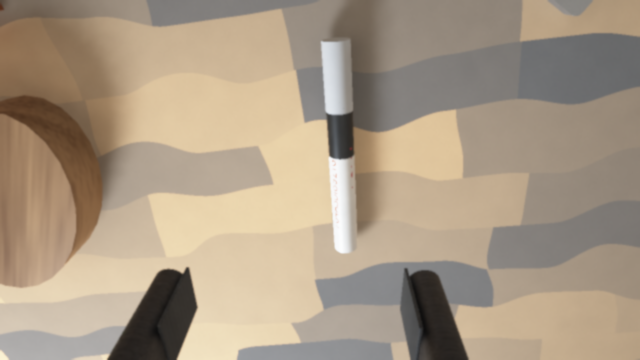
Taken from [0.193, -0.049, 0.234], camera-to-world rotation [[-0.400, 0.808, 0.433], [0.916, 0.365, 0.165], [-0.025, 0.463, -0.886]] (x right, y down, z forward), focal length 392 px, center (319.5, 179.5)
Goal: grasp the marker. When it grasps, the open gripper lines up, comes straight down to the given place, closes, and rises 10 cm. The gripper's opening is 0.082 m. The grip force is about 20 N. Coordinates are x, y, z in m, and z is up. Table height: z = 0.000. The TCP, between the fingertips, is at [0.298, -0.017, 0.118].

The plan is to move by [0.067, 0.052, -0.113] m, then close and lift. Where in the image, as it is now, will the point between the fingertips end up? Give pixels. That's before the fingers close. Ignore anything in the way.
[339, 265]

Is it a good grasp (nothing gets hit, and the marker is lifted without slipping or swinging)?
No

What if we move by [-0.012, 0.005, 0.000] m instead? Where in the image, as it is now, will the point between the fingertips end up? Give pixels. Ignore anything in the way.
[321, 270]

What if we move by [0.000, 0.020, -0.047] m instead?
[339, 235]
